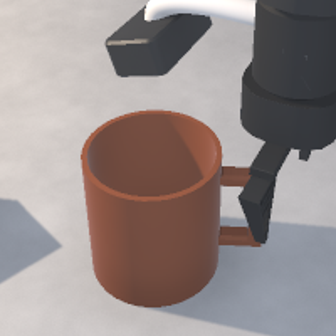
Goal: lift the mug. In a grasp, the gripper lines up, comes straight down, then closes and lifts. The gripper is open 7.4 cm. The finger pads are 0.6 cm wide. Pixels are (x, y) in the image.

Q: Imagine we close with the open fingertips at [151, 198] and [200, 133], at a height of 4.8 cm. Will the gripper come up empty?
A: No.
